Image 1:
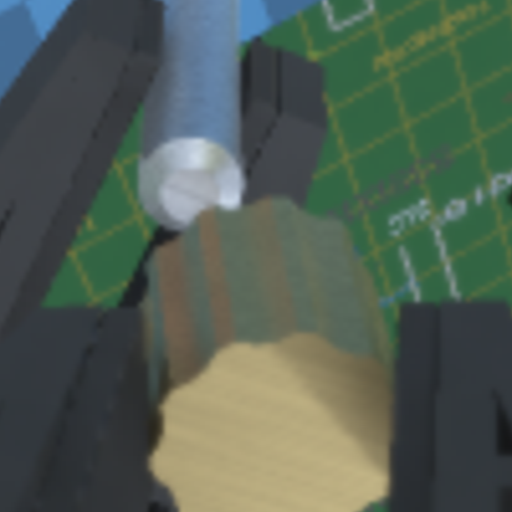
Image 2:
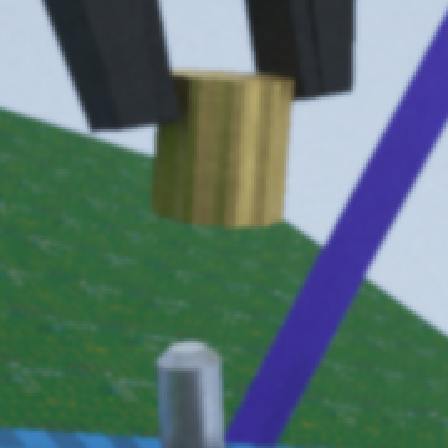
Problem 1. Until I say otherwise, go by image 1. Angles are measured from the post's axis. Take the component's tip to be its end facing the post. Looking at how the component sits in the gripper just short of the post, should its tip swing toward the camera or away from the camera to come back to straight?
Its tip should swing 3.8° away from the camera.

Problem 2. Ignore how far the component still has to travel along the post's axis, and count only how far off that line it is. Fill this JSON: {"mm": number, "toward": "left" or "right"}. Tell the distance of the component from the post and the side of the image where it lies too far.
{"mm": 4.3, "toward": "right"}

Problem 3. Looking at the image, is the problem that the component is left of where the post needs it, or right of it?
It's right of it.

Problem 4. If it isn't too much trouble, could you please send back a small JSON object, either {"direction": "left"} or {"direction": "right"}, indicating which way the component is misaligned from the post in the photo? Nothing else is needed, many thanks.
{"direction": "right"}

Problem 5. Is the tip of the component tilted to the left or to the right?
The tip is tilted to the left.
